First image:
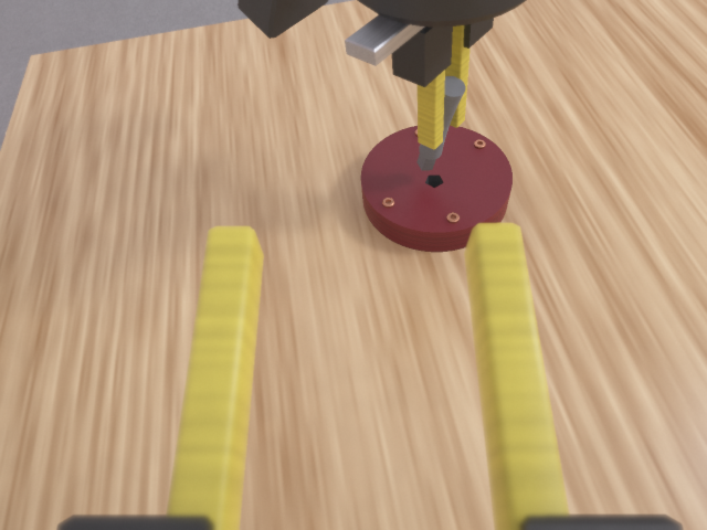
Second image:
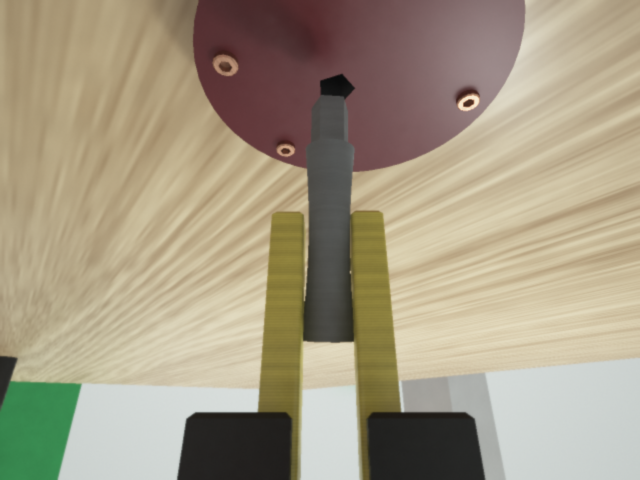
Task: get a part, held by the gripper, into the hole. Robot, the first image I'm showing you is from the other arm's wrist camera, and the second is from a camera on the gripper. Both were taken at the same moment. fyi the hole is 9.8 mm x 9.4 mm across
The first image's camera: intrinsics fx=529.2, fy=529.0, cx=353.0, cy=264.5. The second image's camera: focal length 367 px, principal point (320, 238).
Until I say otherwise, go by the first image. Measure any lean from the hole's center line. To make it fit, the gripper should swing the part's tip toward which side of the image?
Right

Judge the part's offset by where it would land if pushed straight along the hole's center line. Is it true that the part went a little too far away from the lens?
Yes

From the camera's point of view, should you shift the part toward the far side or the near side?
The near side

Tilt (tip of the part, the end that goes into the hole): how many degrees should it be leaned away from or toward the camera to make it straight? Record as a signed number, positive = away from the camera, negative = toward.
-9°

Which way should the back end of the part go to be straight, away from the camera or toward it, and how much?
Away from the camera, 9 degrees.

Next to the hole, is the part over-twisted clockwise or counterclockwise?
clockwise

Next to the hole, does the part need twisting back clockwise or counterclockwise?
counterclockwise

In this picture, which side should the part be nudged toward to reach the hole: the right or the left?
It should be nudged toward the right.

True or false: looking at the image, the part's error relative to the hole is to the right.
False

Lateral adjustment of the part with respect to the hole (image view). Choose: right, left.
Right
